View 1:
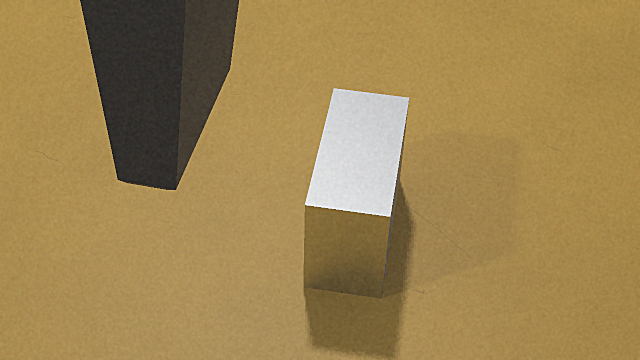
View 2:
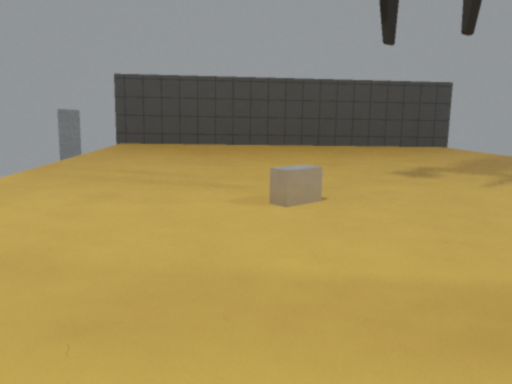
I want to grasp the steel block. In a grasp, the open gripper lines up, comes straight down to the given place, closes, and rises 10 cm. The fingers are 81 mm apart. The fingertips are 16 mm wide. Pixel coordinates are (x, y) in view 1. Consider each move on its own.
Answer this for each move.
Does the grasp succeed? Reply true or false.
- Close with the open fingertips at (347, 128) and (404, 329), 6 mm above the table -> true
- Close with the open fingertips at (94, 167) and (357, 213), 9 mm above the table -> false
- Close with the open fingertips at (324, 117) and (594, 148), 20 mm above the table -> false
